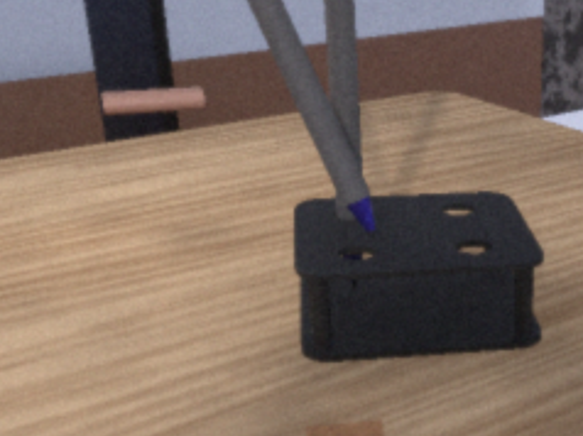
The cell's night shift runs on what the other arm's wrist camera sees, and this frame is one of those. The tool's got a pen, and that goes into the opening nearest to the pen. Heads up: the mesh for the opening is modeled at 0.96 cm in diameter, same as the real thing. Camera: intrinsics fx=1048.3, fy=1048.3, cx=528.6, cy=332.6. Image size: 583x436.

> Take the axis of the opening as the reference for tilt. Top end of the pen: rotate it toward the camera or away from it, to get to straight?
Toward

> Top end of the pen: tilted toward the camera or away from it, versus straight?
Away

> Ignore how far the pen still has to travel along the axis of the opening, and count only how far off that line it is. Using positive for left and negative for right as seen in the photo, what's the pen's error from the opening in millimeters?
-5 mm

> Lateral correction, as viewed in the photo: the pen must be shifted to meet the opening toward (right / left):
Left

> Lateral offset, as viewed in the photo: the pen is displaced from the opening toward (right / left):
Right

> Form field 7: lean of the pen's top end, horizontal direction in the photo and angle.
Left, 22°

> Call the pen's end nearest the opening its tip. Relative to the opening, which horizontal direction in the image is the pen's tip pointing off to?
Right

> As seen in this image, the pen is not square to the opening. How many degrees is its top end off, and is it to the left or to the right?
22 degrees, to the left
